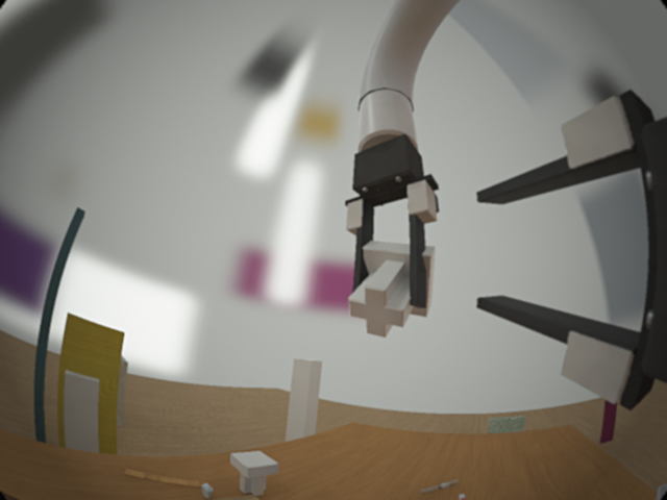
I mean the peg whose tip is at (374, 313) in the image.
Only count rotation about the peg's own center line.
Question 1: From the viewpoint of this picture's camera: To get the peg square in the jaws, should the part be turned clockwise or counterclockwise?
counterclockwise
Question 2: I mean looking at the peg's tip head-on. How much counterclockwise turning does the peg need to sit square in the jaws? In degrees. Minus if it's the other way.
17
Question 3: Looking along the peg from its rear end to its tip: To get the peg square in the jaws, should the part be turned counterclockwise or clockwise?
clockwise
